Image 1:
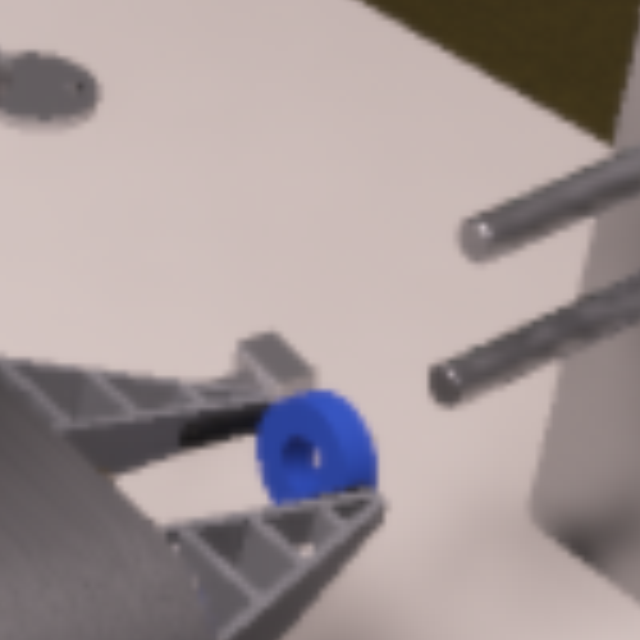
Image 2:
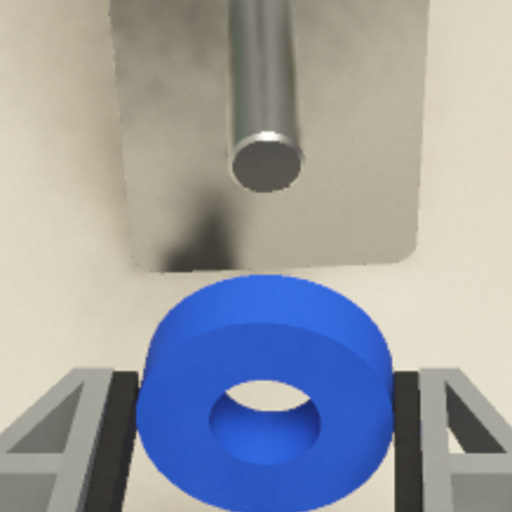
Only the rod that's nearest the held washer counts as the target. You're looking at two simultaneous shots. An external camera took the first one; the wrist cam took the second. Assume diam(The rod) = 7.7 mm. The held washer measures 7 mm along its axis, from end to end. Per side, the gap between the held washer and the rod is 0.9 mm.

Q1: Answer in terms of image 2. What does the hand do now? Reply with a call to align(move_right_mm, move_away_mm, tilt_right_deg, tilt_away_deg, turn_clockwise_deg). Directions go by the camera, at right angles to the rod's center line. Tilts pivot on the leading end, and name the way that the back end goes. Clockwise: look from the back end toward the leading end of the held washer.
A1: align(0.5, -4.4, 5, 6, 0)
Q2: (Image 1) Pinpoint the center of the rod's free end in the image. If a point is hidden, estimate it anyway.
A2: (442, 388)
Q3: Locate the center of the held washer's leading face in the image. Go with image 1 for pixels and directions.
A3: (333, 456)
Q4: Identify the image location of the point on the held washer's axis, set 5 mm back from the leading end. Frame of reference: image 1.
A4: (309, 462)
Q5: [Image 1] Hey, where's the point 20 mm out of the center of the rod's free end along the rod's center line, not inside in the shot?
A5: (352, 430)
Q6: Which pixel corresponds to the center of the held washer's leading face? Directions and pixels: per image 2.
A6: (269, 370)
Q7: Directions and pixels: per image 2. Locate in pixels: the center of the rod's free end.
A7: (266, 166)
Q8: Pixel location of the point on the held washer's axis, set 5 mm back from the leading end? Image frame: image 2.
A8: (266, 409)
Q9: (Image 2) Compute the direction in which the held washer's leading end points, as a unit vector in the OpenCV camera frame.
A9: [0.00, -0.51, 0.86]
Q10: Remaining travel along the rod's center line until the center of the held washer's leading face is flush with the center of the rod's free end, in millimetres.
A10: 22.8 mm
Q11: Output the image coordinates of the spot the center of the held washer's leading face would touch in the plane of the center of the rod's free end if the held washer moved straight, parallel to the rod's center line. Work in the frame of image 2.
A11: (263, 200)
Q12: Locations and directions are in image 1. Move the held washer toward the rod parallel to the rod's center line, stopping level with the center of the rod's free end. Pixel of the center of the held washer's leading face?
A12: (436, 407)
